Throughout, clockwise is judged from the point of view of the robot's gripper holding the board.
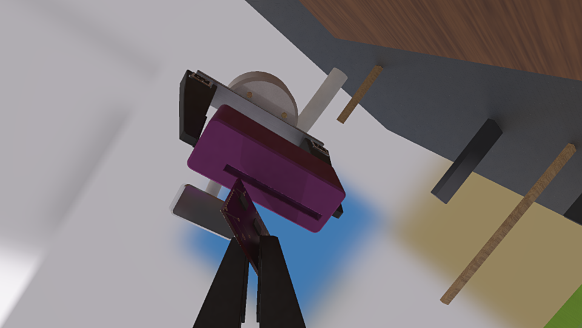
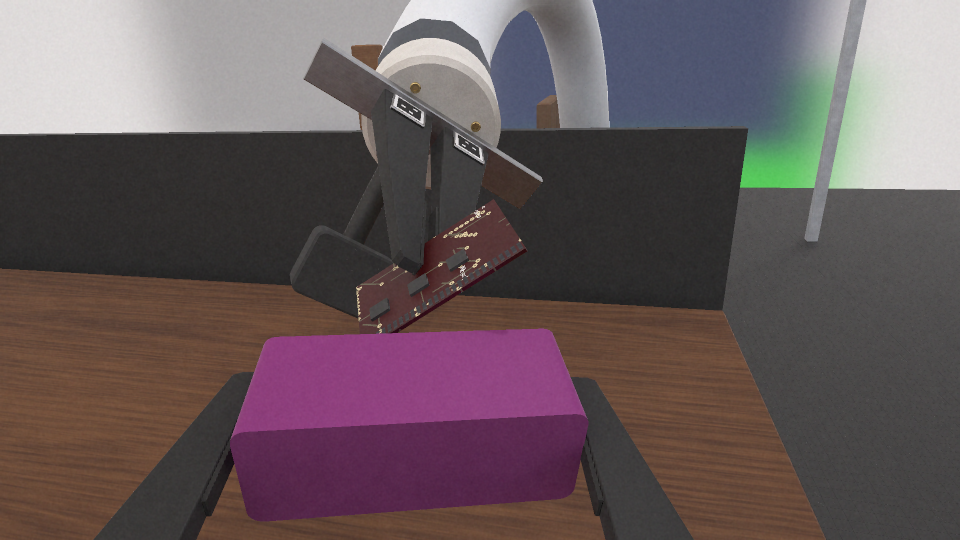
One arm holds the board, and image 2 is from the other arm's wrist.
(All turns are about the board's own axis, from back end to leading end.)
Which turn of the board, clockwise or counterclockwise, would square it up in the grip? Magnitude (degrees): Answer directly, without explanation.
25.7° clockwise

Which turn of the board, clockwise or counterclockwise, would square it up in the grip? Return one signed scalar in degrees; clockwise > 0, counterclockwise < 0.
25.7

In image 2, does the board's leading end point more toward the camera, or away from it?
Toward

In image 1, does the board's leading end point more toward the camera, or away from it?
Away
